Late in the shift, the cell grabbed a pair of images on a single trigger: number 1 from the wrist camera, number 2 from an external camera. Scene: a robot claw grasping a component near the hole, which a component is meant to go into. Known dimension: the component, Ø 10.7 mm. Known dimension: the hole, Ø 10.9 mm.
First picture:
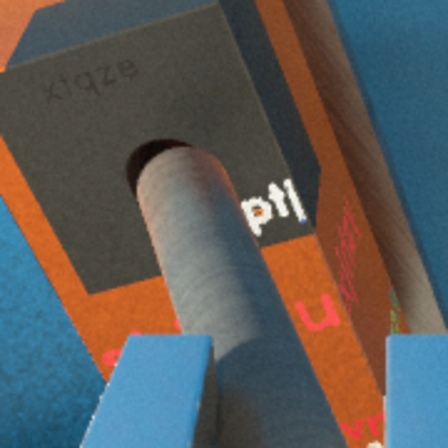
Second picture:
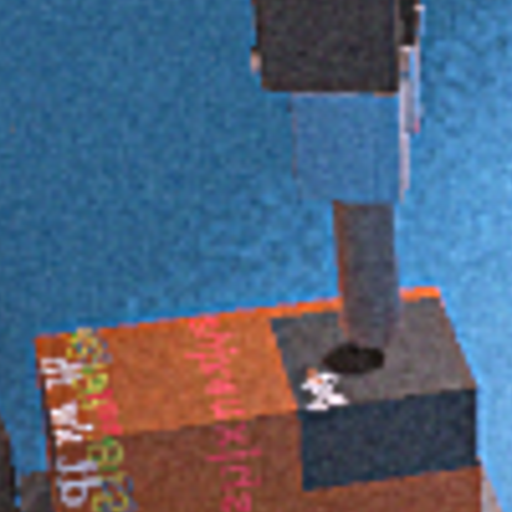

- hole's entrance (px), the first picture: (170, 180)
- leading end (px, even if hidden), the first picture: (182, 185)
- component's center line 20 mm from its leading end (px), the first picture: (215, 272)
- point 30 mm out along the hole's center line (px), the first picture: (133, 319)
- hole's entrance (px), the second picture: (353, 358)
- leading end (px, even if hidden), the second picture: (372, 327)
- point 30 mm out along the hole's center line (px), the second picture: (347, 212)
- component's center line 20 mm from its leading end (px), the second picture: (366, 251)
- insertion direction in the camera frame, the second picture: [0.01, 0.82, 0.57]
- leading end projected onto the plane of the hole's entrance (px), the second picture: (374, 367)
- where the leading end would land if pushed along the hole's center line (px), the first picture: (190, 151)

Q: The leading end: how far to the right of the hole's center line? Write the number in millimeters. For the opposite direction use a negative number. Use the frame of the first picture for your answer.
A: 1

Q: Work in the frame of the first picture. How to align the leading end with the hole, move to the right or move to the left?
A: left

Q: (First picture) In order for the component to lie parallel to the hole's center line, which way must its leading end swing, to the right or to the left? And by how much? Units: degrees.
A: 16° right

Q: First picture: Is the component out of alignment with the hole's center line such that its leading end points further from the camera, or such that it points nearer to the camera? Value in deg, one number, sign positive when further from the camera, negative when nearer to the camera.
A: 7

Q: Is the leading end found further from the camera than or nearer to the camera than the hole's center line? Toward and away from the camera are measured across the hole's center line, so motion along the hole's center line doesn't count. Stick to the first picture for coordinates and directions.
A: nearer

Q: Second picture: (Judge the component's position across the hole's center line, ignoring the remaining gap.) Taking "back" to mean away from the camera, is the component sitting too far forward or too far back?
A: too far forward

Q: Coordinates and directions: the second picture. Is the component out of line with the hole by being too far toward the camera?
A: Yes
